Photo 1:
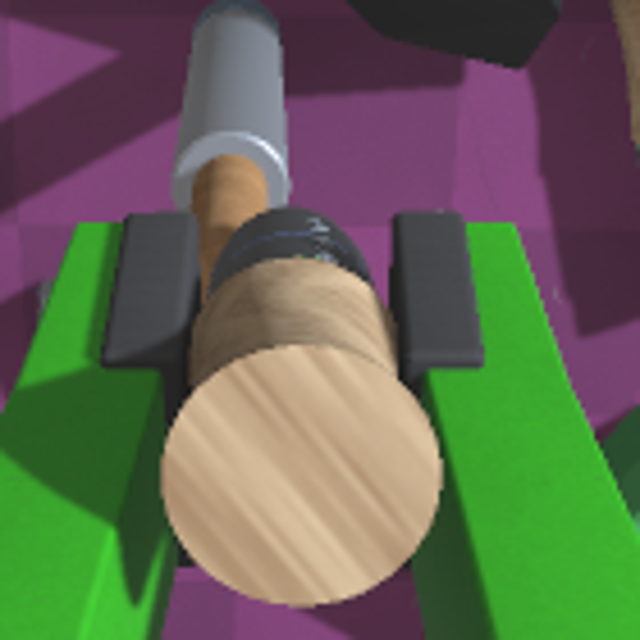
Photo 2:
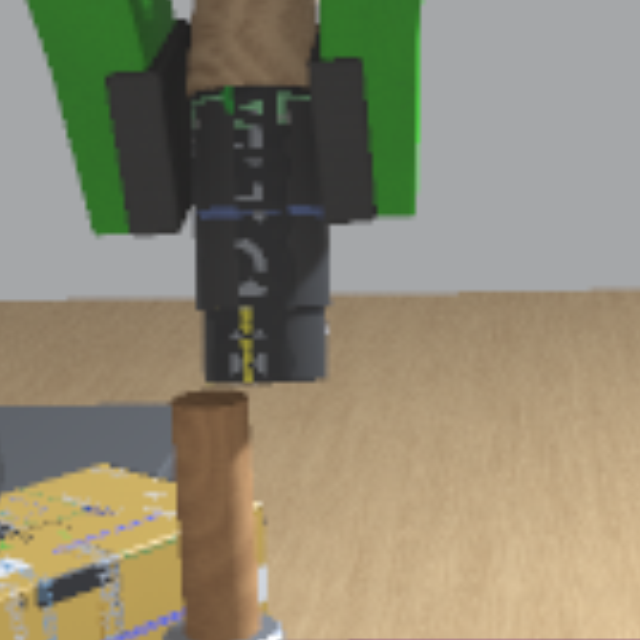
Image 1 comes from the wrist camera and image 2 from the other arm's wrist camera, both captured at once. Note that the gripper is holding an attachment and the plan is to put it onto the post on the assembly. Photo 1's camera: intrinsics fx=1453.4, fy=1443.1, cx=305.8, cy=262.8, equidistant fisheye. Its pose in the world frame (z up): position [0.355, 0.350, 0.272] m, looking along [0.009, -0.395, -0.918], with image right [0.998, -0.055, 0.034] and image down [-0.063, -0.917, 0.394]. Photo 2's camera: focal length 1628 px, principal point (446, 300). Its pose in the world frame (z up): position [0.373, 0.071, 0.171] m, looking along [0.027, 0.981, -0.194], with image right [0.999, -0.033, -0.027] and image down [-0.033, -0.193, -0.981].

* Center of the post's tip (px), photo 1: (225, 285)
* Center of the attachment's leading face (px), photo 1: (289, 275)
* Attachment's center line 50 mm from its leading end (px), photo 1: (296, 400)
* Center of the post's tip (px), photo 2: (209, 398)
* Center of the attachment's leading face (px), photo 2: (266, 381)
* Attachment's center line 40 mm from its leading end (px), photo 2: (257, 82)
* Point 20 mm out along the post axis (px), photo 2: (200, 249)
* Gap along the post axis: 1.7 mm
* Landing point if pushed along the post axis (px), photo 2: (266, 394)
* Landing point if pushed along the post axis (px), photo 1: (289, 269)
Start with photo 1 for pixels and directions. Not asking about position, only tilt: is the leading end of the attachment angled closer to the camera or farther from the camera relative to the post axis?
Farther
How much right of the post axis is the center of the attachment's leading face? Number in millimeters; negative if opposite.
7.4
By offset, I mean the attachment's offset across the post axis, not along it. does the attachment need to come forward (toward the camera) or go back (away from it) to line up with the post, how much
back, 1.9 mm
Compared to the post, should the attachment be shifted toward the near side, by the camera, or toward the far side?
Toward the far side, 1.9 mm.
